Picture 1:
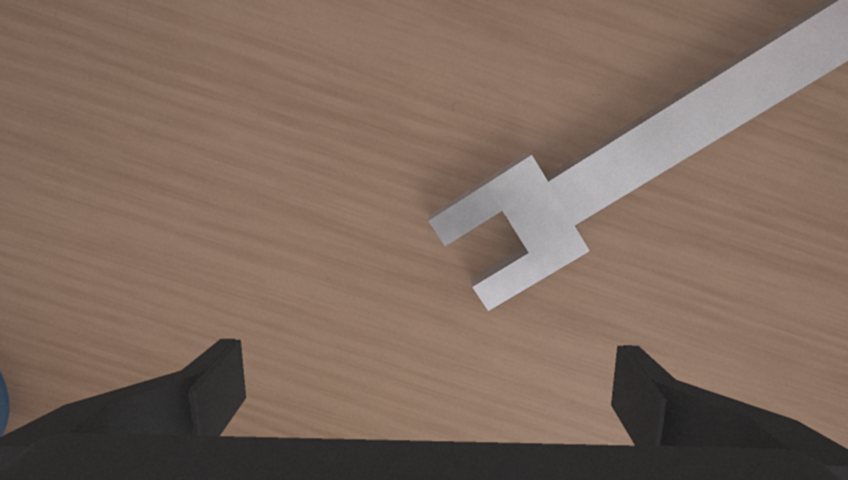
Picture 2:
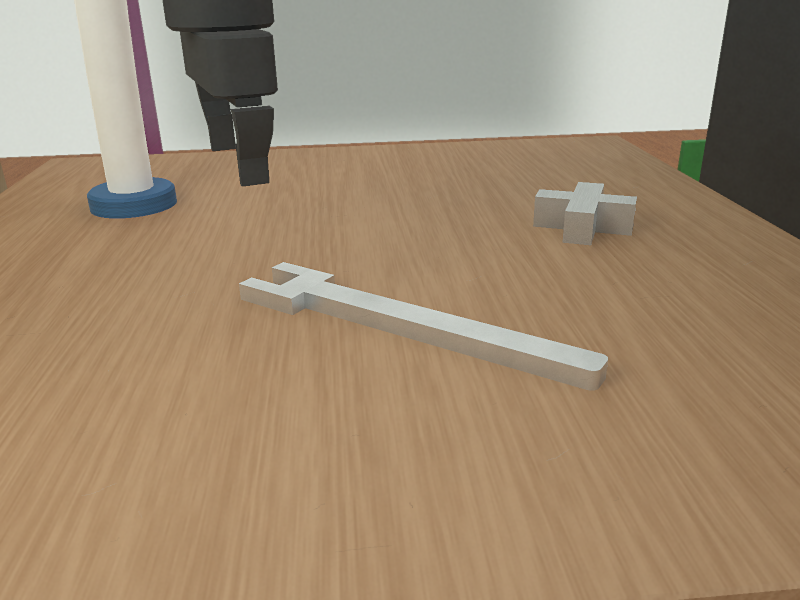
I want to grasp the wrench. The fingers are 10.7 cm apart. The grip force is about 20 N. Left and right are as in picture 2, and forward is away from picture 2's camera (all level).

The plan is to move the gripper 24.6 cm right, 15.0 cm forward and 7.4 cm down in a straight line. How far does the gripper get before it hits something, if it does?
About 28.8 cm
